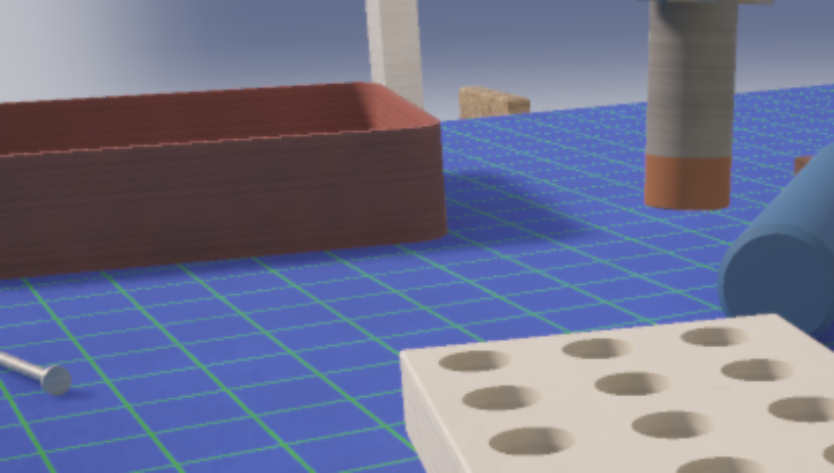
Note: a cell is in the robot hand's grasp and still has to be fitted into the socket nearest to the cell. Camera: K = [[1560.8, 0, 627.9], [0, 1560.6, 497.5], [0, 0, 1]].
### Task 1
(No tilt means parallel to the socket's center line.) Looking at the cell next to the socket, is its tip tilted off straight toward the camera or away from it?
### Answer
Its tip is tilted off toward the camera.

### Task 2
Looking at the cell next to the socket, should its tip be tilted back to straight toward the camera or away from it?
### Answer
Its tip should be tilted back away from the camera.

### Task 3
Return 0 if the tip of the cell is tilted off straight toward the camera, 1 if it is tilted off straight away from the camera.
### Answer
0

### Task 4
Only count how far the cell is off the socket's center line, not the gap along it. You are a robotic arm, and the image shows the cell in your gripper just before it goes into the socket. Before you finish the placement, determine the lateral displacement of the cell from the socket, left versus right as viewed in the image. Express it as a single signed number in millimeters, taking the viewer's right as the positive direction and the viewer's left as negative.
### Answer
+2.5 mm

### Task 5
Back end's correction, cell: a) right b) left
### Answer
b

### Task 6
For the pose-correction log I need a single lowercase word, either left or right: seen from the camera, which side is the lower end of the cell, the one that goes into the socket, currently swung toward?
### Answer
left

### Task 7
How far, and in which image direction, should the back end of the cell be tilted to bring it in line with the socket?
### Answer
2.5° to the left
